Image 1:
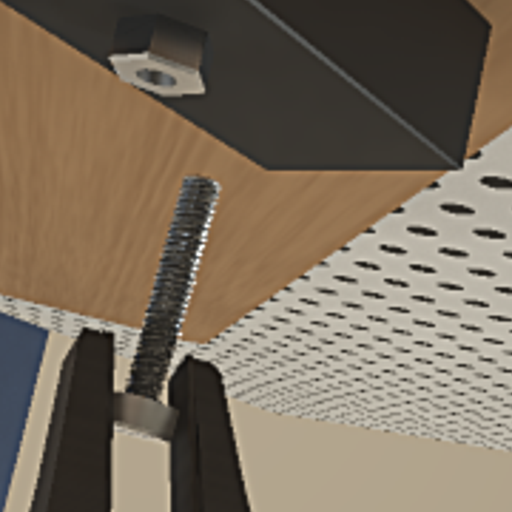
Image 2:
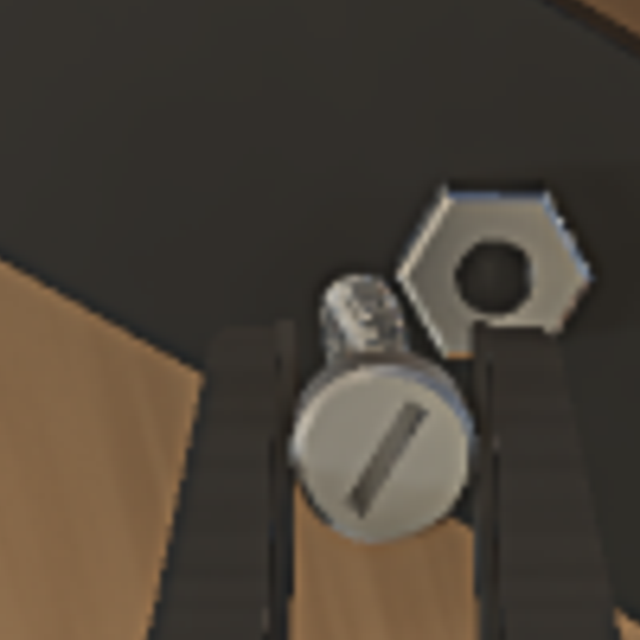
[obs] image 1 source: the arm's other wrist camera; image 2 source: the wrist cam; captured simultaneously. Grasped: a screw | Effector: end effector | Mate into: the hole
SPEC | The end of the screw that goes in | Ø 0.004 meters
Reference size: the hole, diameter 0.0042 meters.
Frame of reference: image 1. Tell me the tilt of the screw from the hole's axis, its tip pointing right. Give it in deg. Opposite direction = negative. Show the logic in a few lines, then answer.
Tip at (202, 181)
20 mm back along its center line: (147, 376)
If it were straight, that would be at (155, 378)
The difference has a component of 8.4 px left
At about 10.47 px/mm, that's 8.4 / 10.47 = 0.8 mm
Its tail end leans asin(0.8 / 20) = 2° that way, so its tip points right
Answer: 2
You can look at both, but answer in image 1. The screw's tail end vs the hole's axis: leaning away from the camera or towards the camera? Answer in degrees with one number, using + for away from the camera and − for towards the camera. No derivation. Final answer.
-2
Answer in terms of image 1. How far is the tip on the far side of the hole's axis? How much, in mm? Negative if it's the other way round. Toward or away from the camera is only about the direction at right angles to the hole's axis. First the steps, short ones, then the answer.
Tip at (202, 181), hole at (156, 77)
Gap along the axis ≈ 8.5 mm
Pushed straight in, it lands at (221, 101)
Its miss has a component of 7.0 px away from the camera
Scale that way ≈ 3.41 px/mm
Offset = 7.0 / 3.41 = 2.1 mm
Answer: 2.1
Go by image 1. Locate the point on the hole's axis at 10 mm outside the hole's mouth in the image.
(132, 174)
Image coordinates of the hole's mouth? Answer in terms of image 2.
(494, 278)
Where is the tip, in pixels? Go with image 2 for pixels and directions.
(360, 311)
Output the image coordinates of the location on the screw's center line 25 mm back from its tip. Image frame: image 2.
(384, 453)
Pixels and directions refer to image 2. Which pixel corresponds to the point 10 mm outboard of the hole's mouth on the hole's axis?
(503, 318)
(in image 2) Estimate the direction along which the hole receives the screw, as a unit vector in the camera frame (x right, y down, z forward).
[0.00, -0.19, 0.98]
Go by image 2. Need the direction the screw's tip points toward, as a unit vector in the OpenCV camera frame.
[-0.05, -0.21, 0.98]
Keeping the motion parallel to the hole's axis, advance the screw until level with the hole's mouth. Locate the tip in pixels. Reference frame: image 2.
(361, 277)
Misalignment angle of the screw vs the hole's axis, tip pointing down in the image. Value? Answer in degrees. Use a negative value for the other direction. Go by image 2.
-1
